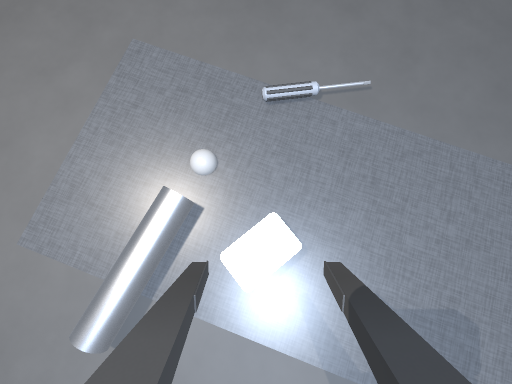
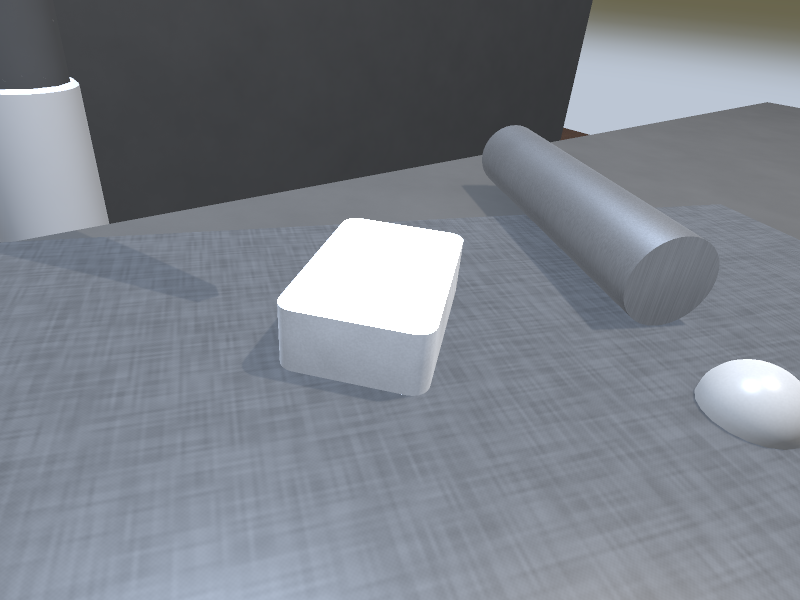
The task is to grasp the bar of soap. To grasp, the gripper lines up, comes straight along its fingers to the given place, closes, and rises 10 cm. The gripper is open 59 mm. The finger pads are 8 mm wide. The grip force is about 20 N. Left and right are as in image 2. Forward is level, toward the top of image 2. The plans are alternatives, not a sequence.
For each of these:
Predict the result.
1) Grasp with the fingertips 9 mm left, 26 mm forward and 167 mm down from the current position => It slips out as the fingers close.
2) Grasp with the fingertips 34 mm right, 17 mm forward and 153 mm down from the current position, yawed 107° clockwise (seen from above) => It slips out of the fingers as they lift.
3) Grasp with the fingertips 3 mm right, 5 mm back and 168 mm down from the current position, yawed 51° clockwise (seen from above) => It's held firmly, and lifts cleanly.
